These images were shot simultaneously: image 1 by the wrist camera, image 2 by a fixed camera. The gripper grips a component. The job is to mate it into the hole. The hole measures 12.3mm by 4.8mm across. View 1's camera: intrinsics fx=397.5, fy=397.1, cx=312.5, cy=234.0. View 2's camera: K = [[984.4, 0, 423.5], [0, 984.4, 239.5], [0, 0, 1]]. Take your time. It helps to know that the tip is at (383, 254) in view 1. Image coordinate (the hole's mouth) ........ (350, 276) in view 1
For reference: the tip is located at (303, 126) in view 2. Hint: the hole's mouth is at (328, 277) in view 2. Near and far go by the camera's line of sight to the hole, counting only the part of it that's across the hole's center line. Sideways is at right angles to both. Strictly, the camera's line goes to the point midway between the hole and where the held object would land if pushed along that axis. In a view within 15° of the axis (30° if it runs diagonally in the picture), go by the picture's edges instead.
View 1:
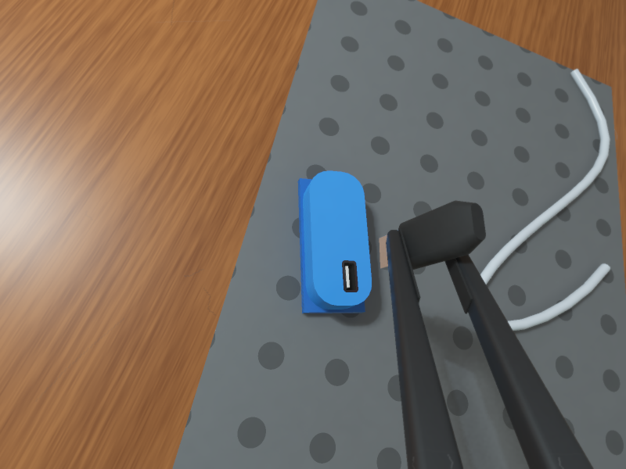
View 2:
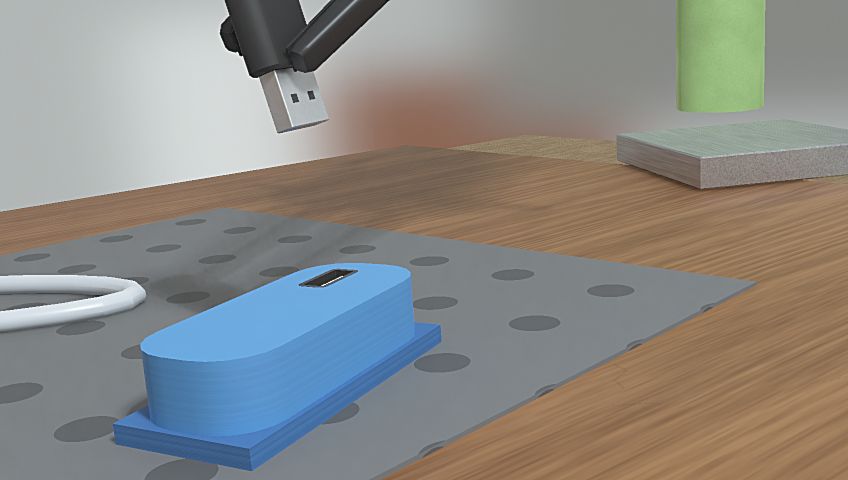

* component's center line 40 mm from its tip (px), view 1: (475, 222)
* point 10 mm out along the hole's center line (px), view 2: (324, 231)
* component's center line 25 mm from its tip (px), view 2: (264, 7)
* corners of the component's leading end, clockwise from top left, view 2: (276, 134), (293, 127), (329, 119), (313, 125)
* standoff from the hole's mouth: 32 mm
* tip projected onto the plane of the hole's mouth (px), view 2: (317, 279)
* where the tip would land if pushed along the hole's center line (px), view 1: (353, 272)
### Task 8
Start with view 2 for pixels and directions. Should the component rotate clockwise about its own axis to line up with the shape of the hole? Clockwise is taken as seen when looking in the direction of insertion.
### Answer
no
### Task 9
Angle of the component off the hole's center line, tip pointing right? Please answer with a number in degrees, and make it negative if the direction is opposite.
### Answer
12.9
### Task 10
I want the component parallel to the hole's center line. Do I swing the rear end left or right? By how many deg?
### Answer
right, 12.9 degrees
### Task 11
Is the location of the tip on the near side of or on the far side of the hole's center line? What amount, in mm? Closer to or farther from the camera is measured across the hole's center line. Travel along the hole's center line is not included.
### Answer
0 mm
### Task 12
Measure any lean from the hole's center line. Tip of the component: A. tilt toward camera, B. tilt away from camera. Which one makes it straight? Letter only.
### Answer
B
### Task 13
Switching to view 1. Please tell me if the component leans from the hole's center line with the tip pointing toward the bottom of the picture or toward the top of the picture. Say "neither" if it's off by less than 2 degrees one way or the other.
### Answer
up
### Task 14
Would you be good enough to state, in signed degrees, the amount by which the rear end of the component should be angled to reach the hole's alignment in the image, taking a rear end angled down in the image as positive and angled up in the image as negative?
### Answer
-8.0°
